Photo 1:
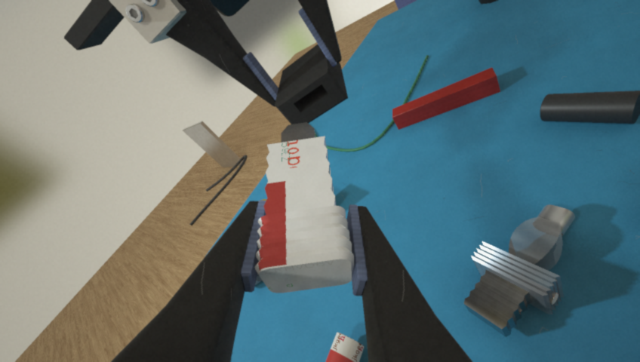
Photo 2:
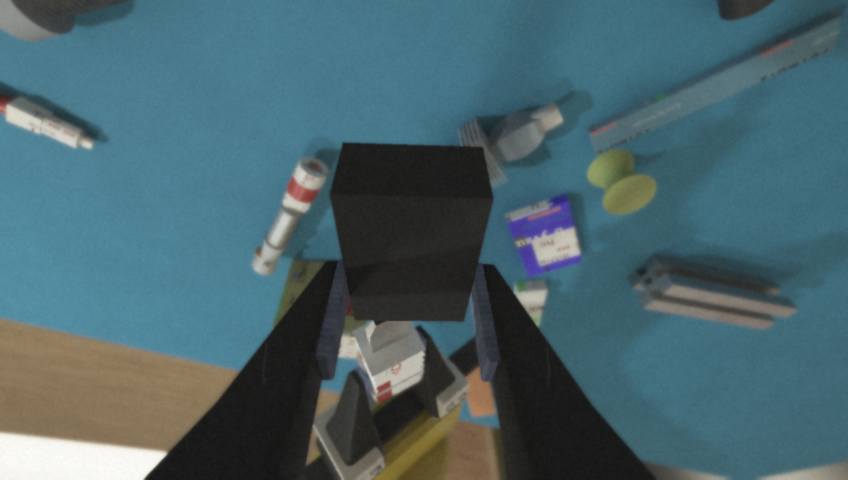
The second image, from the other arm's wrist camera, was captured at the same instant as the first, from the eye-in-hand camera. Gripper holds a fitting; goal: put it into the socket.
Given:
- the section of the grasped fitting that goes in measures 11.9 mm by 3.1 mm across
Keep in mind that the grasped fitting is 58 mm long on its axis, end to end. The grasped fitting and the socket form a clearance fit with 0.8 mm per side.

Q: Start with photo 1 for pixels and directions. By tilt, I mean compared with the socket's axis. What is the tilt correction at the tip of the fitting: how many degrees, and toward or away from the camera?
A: 6° away from the camera

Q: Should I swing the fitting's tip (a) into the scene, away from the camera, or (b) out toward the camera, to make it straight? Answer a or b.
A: a

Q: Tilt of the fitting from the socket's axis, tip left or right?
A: left

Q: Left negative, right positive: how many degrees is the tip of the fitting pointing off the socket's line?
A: -5°

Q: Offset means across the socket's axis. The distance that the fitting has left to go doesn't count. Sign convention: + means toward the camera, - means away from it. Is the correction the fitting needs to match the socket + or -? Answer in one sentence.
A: The correction is +.

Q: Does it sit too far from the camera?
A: Yes.

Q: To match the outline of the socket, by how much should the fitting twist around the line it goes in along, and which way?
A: Anticlockwise, 28°.

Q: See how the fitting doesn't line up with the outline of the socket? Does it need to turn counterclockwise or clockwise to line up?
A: counterclockwise

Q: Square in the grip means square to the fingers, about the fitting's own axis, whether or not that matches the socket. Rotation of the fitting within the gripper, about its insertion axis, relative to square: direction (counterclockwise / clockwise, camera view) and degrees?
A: counterclockwise, 10°

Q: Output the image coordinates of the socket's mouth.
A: [310, 98]

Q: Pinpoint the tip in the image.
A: [297, 125]

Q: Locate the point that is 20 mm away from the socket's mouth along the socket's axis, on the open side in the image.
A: [310, 124]

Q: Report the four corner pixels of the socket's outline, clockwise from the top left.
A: [293, 103], [321, 84], [328, 94], [300, 112]

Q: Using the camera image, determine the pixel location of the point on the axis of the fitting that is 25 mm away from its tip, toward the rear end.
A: [301, 173]

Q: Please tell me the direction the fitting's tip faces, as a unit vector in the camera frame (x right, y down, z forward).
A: [-0.09, -0.74, 0.66]

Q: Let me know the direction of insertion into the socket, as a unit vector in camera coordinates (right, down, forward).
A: [-0.02, -0.66, 0.75]

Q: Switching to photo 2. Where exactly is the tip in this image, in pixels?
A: [386, 317]

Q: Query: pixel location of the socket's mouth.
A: [413, 302]

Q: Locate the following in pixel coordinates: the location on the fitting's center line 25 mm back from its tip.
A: [389, 347]

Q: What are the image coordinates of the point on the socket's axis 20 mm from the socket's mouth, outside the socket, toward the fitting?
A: [411, 339]

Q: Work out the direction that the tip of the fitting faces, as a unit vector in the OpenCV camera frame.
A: [0.05, -0.56, -0.82]

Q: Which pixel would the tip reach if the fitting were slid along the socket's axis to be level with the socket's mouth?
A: [384, 295]

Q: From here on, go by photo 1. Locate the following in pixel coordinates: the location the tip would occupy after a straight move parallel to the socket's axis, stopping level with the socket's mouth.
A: [298, 112]
